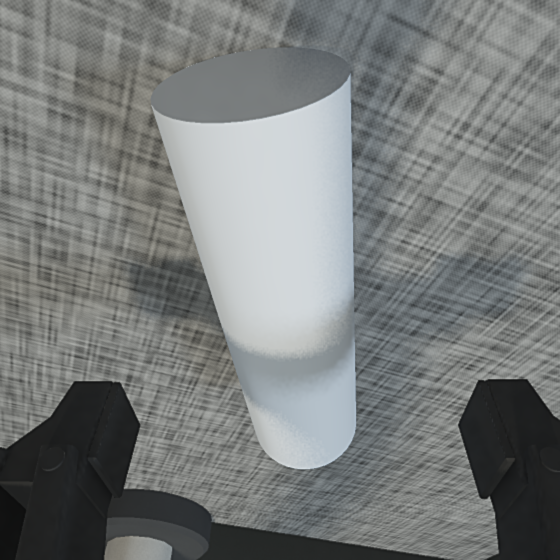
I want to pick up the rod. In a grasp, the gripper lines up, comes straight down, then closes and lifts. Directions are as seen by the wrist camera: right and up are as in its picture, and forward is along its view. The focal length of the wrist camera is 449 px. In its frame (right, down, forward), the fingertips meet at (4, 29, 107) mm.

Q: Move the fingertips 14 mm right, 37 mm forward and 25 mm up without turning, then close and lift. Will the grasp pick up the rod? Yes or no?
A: Yes

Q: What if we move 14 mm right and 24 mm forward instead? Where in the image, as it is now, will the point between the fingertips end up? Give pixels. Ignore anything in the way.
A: (342, 380)

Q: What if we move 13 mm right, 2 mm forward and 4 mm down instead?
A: (348, 418)

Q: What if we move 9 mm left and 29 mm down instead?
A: (260, 525)

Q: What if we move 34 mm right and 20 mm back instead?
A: (474, 431)

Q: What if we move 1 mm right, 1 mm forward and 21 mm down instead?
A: (302, 491)

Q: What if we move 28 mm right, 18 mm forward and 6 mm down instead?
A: (394, 407)

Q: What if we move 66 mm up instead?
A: (297, 128)

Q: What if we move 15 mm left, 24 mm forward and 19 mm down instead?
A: (244, 444)
